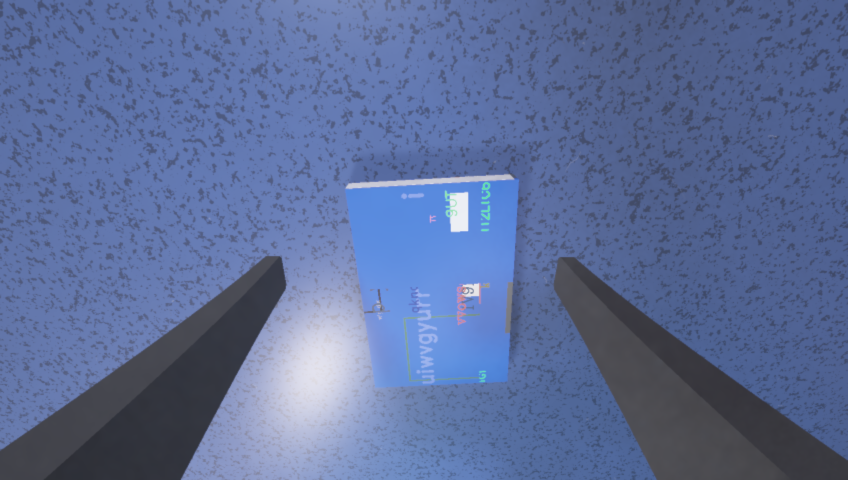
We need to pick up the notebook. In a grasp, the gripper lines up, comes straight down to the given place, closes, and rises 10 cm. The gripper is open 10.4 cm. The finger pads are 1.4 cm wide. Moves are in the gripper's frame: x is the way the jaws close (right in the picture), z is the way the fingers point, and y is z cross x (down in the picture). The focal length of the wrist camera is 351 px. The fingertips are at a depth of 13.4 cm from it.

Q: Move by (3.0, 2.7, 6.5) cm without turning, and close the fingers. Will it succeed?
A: No.
